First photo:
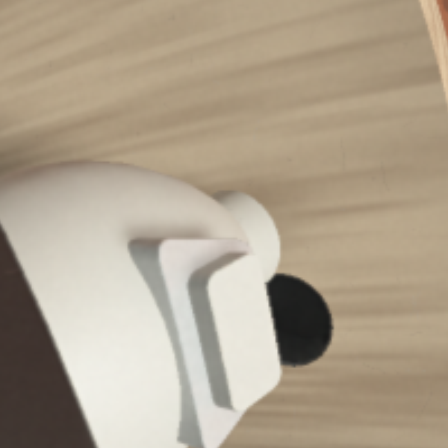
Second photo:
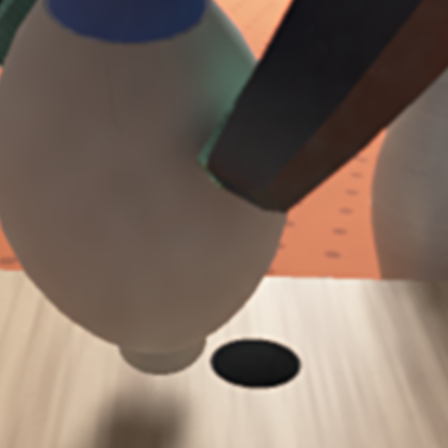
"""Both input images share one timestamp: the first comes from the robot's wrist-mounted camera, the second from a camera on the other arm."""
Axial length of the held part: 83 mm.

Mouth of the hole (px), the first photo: (284, 321)
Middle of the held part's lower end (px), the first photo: (241, 237)
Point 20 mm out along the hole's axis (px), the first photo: (233, 398)
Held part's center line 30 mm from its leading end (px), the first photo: (63, 332)
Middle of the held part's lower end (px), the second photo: (162, 342)
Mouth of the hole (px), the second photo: (256, 362)
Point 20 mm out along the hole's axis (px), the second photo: (263, 246)
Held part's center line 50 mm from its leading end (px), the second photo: (131, 34)
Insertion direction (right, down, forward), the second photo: [-0.12, 0.84, 0.53]
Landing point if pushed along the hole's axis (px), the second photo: (162, 367)
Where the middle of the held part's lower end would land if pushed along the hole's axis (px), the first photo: (252, 225)
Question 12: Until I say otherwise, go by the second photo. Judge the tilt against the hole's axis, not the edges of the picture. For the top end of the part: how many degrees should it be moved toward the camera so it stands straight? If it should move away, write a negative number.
-18°
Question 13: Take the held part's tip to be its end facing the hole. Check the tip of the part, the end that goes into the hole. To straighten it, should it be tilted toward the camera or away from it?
Toward the camera
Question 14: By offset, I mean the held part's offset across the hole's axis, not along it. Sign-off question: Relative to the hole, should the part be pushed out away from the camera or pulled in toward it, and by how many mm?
Out away from the camera, 1.9 mm
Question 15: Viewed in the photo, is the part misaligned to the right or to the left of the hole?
Left
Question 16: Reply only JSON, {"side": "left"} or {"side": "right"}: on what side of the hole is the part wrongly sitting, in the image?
{"side": "left"}
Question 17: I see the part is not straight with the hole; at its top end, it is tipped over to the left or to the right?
It is tipped to the left.
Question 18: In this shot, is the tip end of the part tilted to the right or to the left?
It's tilted to the right.
